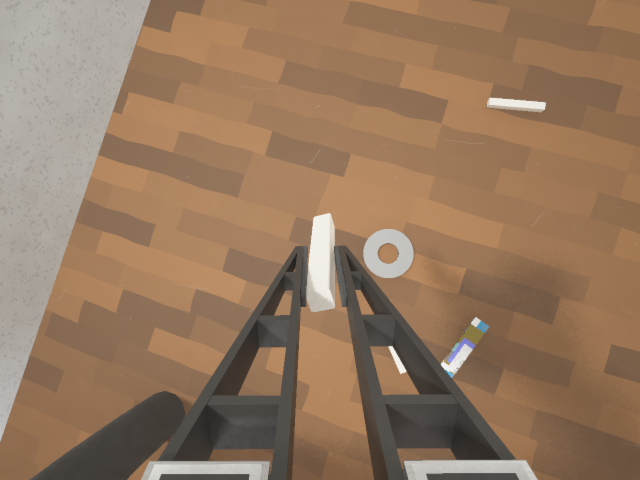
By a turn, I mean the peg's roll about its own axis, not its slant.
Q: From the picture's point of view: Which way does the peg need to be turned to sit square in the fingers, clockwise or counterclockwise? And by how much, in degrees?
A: 16° clockwise
